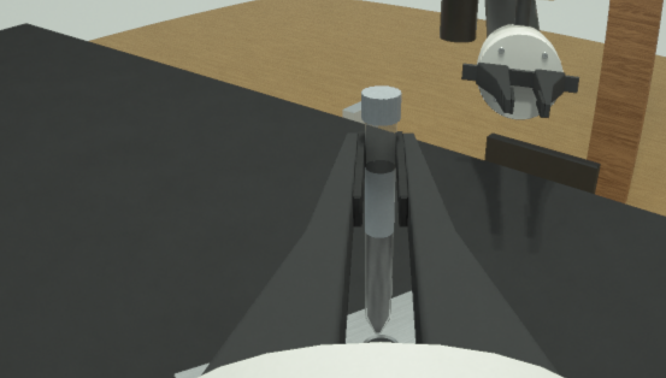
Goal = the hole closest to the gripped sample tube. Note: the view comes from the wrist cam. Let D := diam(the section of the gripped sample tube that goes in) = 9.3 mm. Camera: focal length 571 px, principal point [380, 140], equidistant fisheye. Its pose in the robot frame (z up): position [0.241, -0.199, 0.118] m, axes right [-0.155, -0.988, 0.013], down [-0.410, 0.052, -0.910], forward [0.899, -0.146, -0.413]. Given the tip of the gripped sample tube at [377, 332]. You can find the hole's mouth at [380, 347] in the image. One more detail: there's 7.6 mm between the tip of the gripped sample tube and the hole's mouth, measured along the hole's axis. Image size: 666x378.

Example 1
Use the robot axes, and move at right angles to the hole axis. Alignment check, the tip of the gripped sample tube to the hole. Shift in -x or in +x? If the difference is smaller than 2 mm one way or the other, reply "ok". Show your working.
Move right ≈ 1.3 mm, along [-0.16, -0.99, 0.00]
Move away from the camera ≈ -0.3 mm, along [0.99, -0.16, 0.00]
x: 1.3 × -0.16 + -0.3 × 0.99 = -0.5 mm
=> ok
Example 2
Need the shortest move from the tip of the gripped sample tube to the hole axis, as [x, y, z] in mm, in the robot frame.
[-0.5, -1.2, 0.0]
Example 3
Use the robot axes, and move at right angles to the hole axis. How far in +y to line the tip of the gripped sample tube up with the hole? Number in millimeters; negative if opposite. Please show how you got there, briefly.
Move right ≈ 1.3 mm, along [-0.16, -0.99, 0.00]
Move away from the camera ≈ -0.3 mm, along [0.99, -0.16, 0.00]
y: 1.3 × -0.99 + -0.3 × -0.16 = -1.2 mm
=> -1.2
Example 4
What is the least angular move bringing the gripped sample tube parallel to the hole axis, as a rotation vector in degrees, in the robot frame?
[0, 0, 0]
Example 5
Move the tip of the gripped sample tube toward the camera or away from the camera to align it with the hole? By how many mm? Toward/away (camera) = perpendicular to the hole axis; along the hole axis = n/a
toward, 0.3 mm
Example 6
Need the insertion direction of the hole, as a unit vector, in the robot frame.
[0.00, 0.00, -1.00]
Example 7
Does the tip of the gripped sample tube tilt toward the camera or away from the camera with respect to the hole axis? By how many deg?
0°
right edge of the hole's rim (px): [397, 347]
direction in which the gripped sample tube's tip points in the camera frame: [-0.01, 0.91, 0.41]
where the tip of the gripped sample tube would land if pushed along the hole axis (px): [377, 346]
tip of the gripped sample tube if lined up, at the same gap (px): [381, 333]
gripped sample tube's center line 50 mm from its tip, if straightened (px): [379, 219]
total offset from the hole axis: 1.3 mm
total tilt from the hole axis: 0°
